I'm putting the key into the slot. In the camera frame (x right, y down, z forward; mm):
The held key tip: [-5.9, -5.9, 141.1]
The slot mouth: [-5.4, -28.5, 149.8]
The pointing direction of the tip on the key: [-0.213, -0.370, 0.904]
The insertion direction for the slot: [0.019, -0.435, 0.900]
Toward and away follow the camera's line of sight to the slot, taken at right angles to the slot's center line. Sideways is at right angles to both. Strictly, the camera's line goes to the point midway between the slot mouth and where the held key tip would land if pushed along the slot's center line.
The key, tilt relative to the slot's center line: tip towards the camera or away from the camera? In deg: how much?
Away, 5.8°
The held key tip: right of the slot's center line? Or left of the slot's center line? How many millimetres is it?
Right, 2.6 mm
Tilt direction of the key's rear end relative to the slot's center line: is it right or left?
Right
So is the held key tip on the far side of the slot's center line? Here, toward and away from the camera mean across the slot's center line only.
Yes
